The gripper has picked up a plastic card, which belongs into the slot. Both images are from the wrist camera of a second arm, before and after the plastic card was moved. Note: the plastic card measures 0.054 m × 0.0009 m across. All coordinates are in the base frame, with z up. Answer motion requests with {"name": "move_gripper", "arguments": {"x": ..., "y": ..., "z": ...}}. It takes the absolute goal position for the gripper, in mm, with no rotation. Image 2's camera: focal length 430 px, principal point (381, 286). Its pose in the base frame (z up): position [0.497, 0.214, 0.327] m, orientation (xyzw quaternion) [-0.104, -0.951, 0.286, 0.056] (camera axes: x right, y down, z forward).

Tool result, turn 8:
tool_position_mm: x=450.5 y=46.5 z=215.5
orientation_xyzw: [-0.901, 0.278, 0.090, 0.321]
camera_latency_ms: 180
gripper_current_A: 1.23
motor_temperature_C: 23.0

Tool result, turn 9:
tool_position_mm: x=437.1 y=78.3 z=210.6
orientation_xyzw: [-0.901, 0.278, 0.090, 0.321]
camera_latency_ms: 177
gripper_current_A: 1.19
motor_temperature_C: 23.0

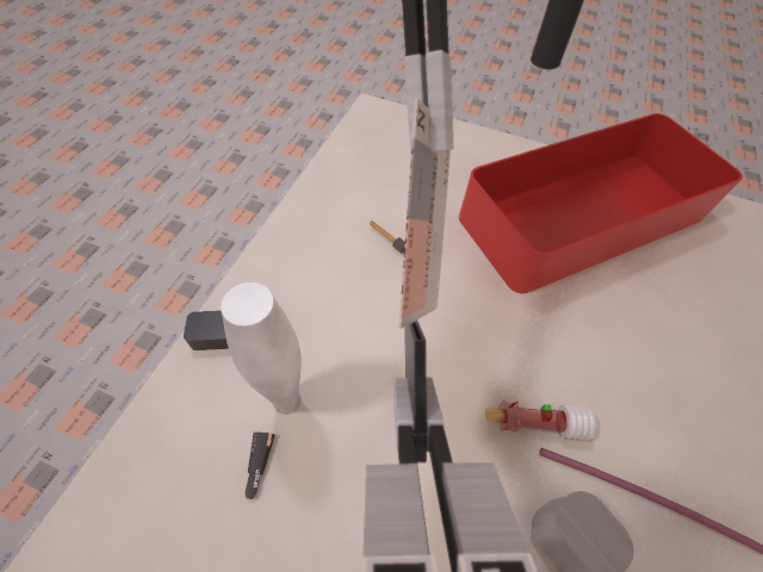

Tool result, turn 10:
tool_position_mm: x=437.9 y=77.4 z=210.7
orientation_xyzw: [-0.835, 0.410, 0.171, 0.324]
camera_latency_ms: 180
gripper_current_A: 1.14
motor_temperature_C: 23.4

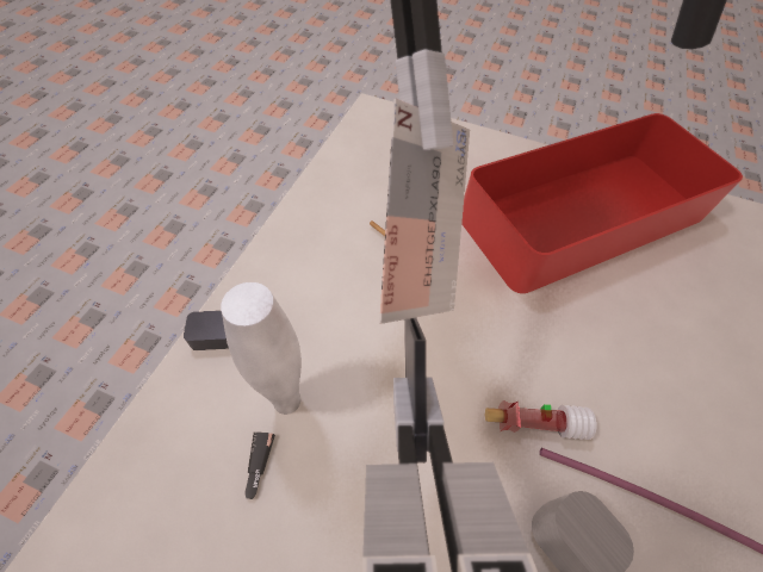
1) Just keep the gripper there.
{"name": "move_gripper", "arguments": {"x": 437.9, "y": 77.4, "z": 210.7}}
